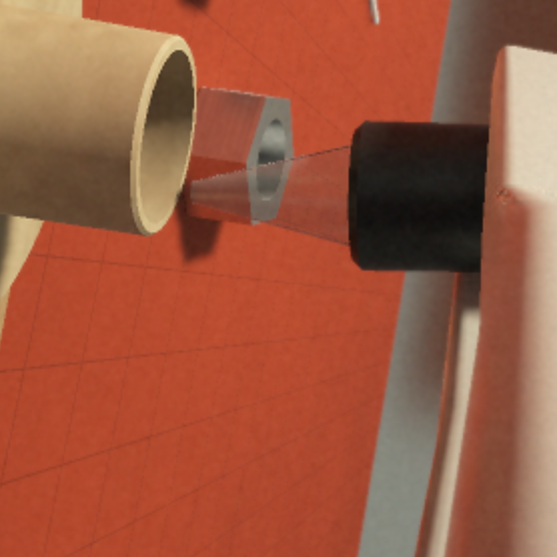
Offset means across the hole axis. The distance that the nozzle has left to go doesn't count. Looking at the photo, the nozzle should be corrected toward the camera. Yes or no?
Yes
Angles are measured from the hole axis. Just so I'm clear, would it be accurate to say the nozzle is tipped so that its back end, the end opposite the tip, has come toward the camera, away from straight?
Yes
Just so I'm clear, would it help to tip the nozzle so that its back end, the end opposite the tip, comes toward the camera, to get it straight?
No
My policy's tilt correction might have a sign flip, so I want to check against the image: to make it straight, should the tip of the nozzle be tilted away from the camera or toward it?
The tip should be tilted toward the camera.
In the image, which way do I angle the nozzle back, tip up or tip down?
Tip up
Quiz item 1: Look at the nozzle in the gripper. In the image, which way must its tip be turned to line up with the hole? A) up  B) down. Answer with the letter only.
A
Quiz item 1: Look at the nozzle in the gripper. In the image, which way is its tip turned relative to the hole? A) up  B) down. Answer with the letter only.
B
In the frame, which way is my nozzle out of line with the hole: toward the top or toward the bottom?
bottom
